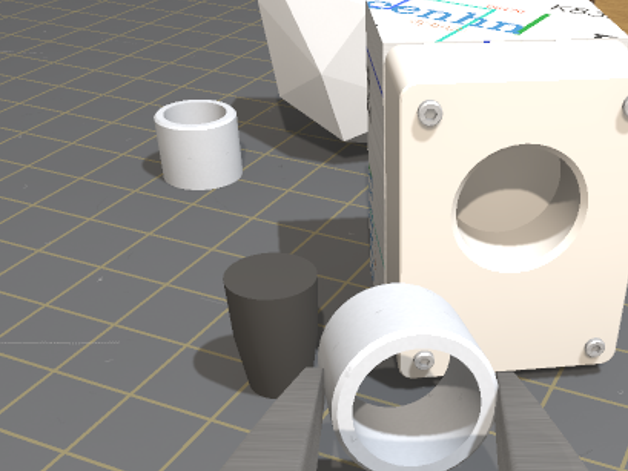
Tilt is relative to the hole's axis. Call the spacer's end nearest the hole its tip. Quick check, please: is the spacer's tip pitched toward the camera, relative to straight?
No

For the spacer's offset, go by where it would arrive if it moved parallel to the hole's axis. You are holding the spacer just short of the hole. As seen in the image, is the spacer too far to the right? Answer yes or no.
No

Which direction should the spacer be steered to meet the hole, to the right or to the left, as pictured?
It should be steered to the right.

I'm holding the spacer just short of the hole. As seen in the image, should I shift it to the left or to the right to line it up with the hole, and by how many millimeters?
To the right, 30.4 mm

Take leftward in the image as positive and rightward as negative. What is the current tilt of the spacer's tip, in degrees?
7°

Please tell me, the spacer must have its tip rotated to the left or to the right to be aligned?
To the right.

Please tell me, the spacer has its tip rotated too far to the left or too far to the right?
Too far to the left.
